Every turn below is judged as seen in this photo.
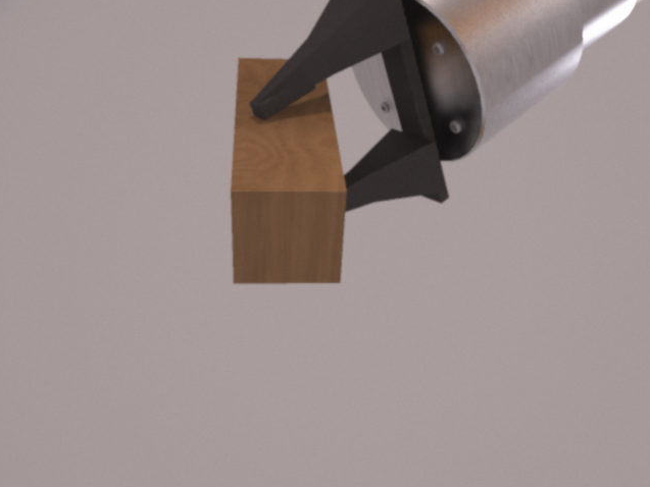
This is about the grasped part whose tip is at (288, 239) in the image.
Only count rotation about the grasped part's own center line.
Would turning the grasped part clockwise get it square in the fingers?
no
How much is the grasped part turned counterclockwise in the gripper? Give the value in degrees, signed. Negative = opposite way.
-19
